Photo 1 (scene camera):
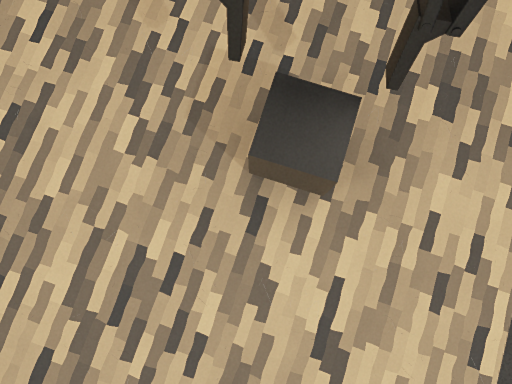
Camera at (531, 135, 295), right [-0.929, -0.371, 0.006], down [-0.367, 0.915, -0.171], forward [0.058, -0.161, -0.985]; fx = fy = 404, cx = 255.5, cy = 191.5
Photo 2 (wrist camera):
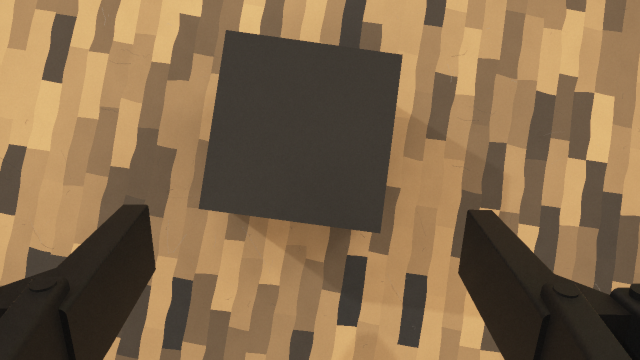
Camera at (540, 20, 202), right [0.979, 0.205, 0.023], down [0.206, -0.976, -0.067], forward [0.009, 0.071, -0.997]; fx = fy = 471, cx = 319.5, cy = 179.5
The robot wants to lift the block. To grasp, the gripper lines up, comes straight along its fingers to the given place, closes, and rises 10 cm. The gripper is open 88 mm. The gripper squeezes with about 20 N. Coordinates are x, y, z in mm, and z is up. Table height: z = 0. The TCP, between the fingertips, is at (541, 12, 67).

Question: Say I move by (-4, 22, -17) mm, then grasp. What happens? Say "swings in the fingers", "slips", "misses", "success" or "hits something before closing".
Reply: success
